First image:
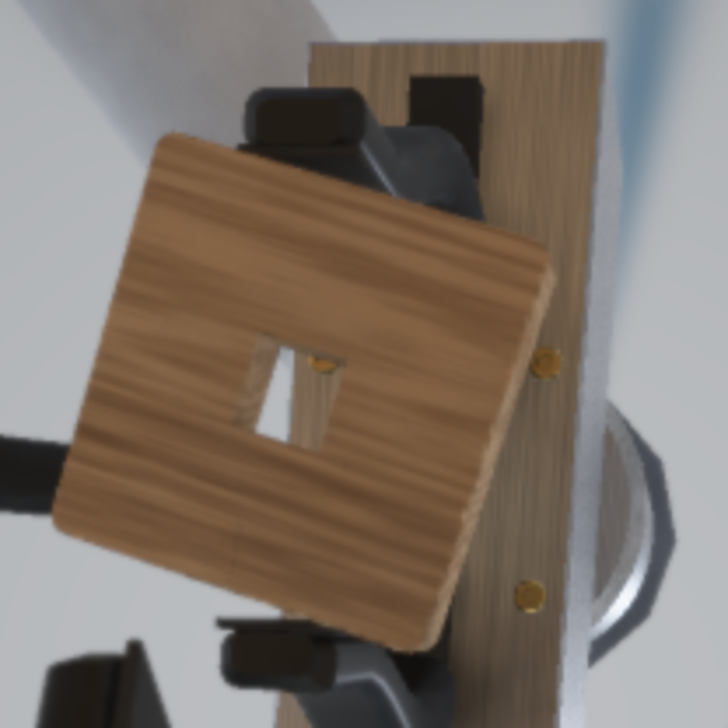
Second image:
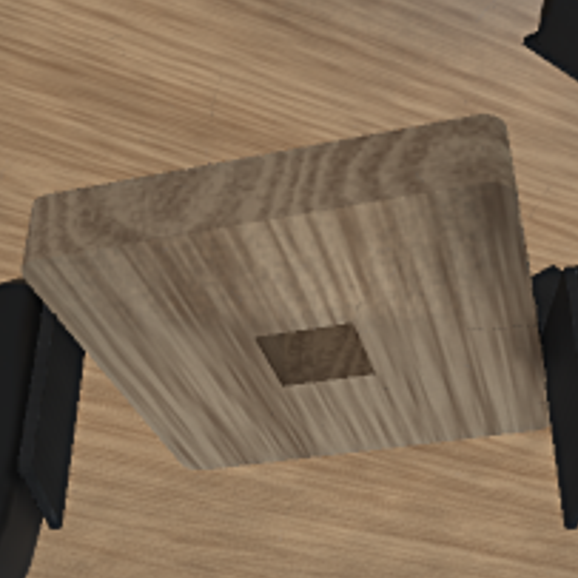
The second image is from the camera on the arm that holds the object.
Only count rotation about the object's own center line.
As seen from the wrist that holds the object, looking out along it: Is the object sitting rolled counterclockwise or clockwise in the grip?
Counterclockwise
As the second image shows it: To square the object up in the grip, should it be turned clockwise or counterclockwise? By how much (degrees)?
Clockwise, 15 deg
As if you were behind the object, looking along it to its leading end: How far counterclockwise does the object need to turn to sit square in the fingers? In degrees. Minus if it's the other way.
-15
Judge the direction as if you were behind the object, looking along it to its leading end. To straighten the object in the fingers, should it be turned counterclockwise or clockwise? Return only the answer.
Clockwise
